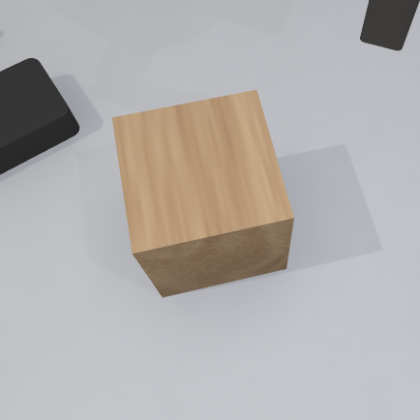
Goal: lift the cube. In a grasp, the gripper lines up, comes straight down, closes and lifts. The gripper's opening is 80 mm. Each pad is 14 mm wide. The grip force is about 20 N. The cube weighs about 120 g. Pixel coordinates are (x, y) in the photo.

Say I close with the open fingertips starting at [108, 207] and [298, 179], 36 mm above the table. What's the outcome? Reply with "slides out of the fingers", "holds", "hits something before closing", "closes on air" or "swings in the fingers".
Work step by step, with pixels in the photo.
Way in: clear.
The fingers overlap it by 23 mm from their tips.
Width at the pads: 58 mm
Once gripped, the pads press on it head-on.
Weight: about 120 g
Center of mass: [206, 199], 1 mm horizontally from the middle of where it's gripped
The pads can hold that.
Answer: holds
